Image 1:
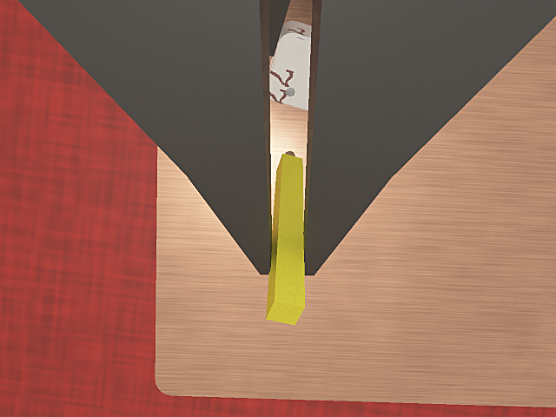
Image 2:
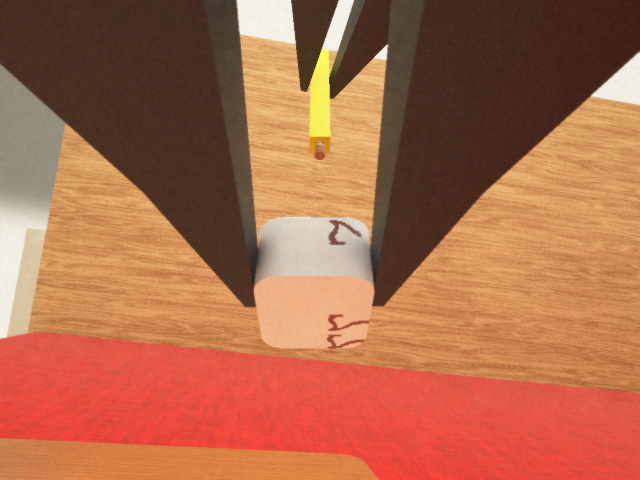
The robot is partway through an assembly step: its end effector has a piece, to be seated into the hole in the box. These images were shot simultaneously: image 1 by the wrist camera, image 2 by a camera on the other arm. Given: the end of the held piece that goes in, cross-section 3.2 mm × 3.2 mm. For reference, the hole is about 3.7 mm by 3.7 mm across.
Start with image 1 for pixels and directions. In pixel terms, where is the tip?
(289, 155)
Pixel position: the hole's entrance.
(290, 92)
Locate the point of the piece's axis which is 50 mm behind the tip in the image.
(286, 277)
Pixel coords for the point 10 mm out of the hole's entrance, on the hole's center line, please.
(290, 103)
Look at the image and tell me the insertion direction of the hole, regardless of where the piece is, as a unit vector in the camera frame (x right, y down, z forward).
[0.03, -0.66, 0.75]
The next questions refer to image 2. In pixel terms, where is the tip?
(319, 155)
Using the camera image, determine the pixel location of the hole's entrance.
(321, 276)
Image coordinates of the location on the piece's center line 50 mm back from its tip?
(319, 70)
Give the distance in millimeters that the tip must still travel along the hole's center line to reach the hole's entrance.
45.7 mm
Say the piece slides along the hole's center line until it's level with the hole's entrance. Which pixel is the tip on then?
(321, 276)
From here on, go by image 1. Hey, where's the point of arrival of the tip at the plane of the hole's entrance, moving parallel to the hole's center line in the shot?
(290, 92)
